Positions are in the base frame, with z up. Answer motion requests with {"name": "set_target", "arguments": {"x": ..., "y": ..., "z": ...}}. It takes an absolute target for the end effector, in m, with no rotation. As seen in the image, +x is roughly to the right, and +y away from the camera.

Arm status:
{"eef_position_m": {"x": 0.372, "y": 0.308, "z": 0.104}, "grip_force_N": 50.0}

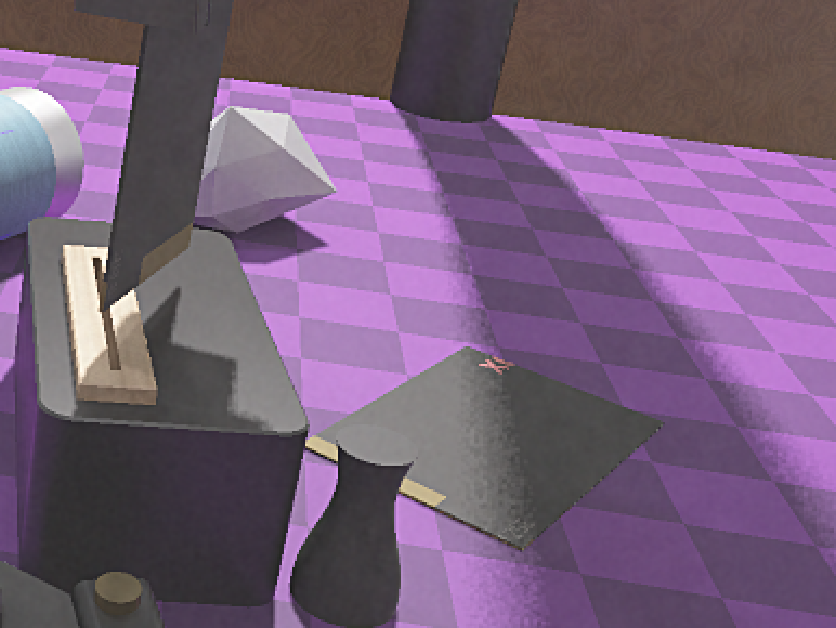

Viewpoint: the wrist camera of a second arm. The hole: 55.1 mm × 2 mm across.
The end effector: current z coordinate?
0.104
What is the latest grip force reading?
50.0 N
